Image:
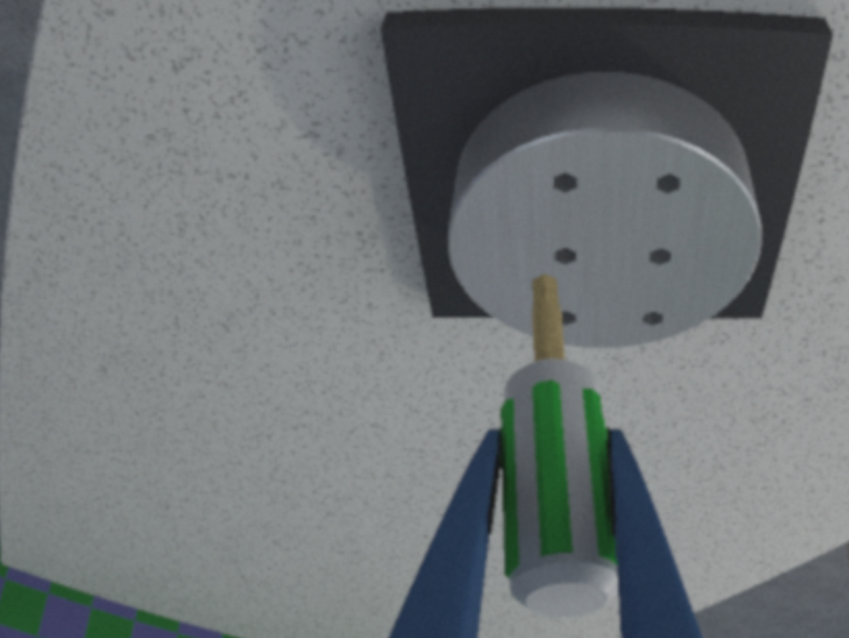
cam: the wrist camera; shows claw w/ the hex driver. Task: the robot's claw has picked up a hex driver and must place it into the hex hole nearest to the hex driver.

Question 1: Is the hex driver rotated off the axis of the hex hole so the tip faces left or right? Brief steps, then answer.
Tip at (544, 283)
50 mm back along its center line: (554, 433)
If it were straight, that would be at (539, 444)
The difference has a component of 14.7 px right
At about 4.34 px/mm, that's 14.7 / 4.34 = 3.4 mm
Its tail end leans asin(3.4 / 50) = 4° that way, so its tip points left
So: Left
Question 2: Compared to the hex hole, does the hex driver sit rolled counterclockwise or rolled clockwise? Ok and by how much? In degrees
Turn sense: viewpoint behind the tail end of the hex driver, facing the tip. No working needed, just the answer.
0°
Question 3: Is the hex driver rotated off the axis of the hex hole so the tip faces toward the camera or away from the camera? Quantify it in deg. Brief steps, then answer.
Tip at (544, 283)
50 mm back along its center line: (554, 433)
If it were straight, that would be at (539, 444)
The difference has a component of 9.4 px toward the camera
At about 2.24 px/mm, that's 9.4 / 2.24 = 4.2 mm
Its tail end leans asin(4.2 / 50) = 5° that way, so its tip points away from the camera
So: Away, 5°
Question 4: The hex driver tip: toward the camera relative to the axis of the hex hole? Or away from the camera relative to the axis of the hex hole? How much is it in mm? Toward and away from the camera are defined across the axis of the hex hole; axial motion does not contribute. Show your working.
Tip at (544, 283), hex hole at (564, 182)
Gap along the axis ≈ 37.3 mm
Pushed straight in, it lands at (547, 190)
Its miss has a component of 7.6 px away from the camera
Scale that way ≈ 2.51 px/mm
Offset = 7.6 / 2.51 = 3.0 mm
So: Away, 3.0 mm
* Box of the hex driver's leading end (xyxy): [533, 274, 555, 291]
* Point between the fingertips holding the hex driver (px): (555, 435)
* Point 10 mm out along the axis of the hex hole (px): (564, 205)
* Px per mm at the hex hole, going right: 3.4
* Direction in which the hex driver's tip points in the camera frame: [-0.07, -0.74, 0.67]
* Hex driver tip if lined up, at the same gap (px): (563, 275)
